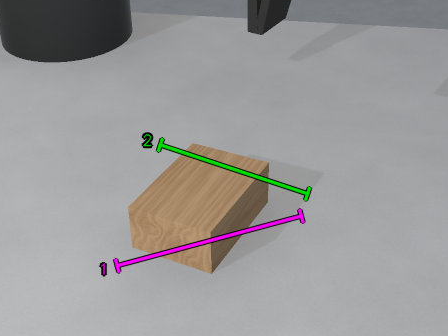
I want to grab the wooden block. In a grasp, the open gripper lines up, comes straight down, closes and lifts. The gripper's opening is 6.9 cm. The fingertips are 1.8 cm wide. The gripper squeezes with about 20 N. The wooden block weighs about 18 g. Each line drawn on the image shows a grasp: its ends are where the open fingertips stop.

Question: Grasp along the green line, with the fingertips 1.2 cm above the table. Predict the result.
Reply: It's held firmly, and lifts cleanly.
